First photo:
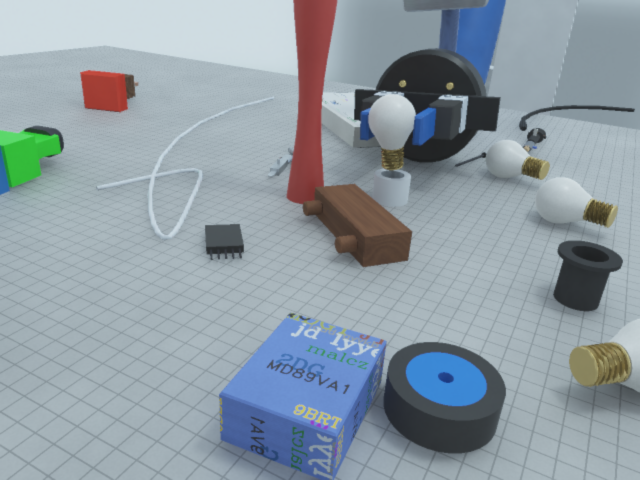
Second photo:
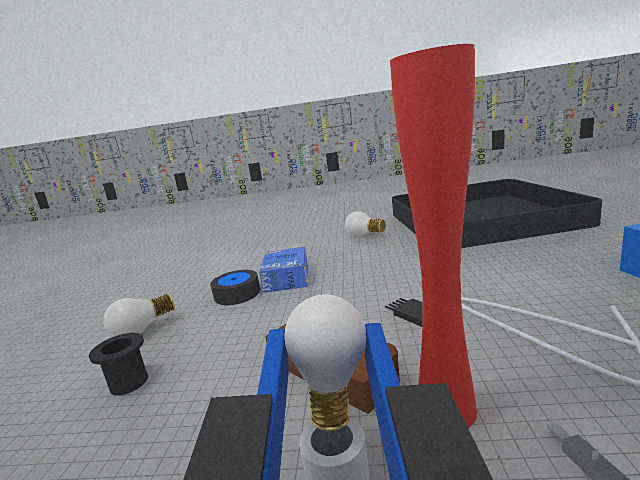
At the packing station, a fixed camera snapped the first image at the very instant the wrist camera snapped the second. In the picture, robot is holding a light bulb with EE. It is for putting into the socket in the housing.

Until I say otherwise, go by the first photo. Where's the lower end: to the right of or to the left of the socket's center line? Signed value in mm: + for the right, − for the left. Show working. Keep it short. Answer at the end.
Lower end at (392, 165), socket at (392, 174)
Gap along the axis ≈ 6.2 mm
Pushed straight in, it lands at (391, 175)
Its miss has a component of 1.4 px to the left
Scale that way ≈ 1.6 px/mm
Offset = 1.4 / 1.6 = 0.9 mm
Answer: -0.9

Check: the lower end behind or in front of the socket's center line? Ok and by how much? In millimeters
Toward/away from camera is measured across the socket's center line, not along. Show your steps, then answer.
The first photo: lower end at (392, 165), socket at (392, 174)
The second photo: lower end at (330, 419), socket at (331, 437)
Let g be the gap along the axis, d the offset away from the first photo's camera, and s the offset to the right in the first photo
s ≈ -0.9 mm
In the first photo it looks 5.3 mm out along the axis: 0.95 g + 0.32 d = 5.3
In the second photo it looks 5.8 mm out along the axis: 0.71 g - 0.69 d - 0.12 s = 5.8
Solving: g = 6.2 mm, d = -1.9 mm
Answer: 1.9 mm in front

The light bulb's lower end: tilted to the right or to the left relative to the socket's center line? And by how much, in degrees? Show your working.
Lower end at (392, 165)
30 mm back along its center line: (391, 119)
If it were straight, that would be at (398, 117)
The difference has a component of 6.0 px to the left
At about 1.69 px/mm, that's 6.0 / 1.69 = 3.6 mm
Its back end leans asin(3.6 / 30) = 7° that way, so its lower end points to the right
Answer: 7° right

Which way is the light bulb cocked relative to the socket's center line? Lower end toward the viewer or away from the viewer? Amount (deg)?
8° away
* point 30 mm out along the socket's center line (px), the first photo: (398, 127)
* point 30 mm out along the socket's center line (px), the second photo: (320, 365)
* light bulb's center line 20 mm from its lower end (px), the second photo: (327, 365)
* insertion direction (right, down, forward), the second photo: [0.14, 0.95, 0.30]
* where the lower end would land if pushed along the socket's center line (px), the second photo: (332, 433)

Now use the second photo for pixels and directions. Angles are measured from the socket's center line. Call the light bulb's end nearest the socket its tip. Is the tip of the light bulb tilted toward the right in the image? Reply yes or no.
no
